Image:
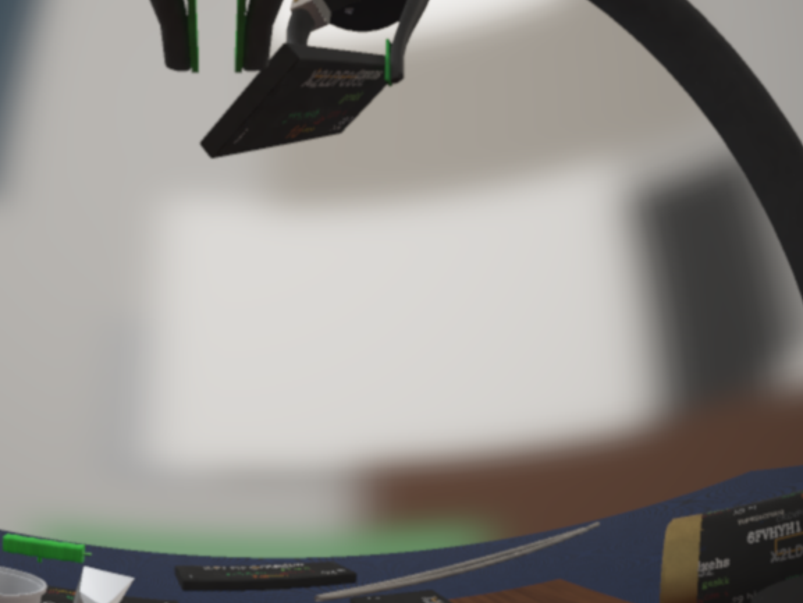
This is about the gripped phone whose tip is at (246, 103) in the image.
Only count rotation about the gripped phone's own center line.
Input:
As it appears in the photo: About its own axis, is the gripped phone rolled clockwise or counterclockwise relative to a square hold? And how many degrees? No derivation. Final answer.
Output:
counterclockwise, 26°
